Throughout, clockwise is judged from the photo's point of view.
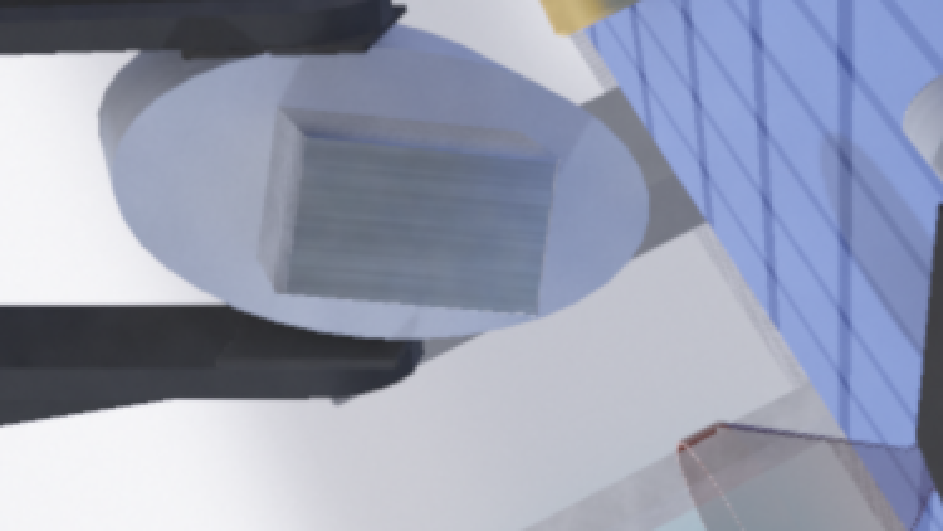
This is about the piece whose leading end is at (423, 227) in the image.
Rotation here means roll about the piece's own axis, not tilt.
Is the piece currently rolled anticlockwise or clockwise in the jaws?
clockwise
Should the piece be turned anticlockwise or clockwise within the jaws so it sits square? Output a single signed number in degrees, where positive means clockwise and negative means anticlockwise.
-14
